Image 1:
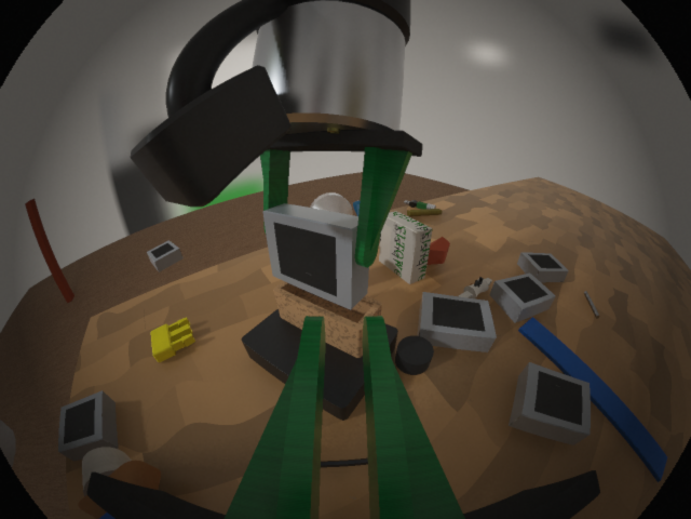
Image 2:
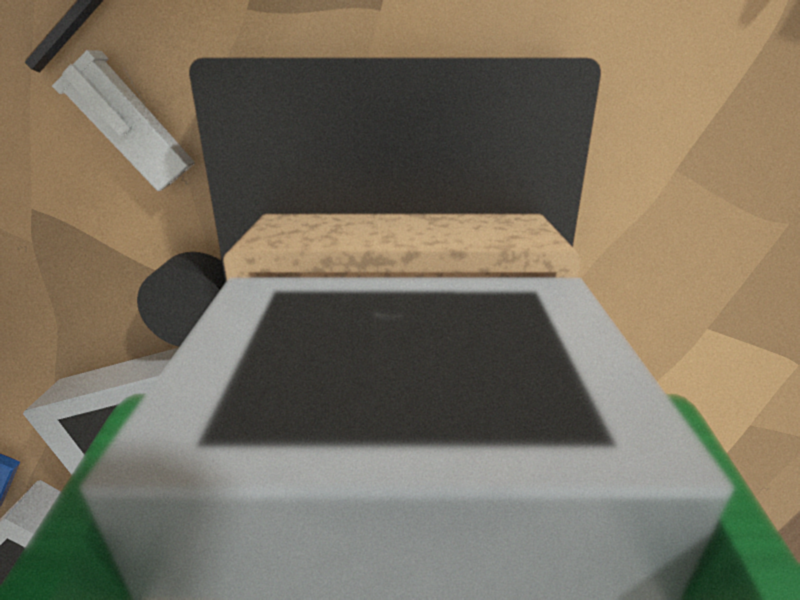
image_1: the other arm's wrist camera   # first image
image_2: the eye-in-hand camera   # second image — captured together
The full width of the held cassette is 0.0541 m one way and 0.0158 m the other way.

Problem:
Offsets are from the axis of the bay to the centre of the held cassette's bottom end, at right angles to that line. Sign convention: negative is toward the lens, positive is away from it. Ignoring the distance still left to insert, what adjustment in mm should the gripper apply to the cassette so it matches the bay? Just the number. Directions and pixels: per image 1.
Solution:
3.2
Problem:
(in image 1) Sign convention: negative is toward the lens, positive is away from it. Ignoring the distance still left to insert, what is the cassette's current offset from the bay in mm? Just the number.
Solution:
-3.2
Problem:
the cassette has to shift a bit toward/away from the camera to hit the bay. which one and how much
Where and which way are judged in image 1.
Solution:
away, 3.2 mm
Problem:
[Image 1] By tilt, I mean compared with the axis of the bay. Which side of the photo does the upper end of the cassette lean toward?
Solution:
The right.
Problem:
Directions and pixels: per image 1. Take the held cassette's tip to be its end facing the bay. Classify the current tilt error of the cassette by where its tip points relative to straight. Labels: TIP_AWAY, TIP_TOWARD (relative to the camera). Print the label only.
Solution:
TIP_TOWARD
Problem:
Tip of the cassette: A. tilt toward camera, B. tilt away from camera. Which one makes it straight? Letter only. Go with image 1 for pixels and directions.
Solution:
B
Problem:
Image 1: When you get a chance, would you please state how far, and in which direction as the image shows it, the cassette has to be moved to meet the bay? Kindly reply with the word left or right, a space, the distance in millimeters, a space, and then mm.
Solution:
right 3.5 mm
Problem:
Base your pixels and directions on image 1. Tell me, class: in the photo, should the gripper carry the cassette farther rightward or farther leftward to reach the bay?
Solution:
It should carry it farther rightward.
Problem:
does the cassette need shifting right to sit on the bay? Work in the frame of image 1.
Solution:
yes
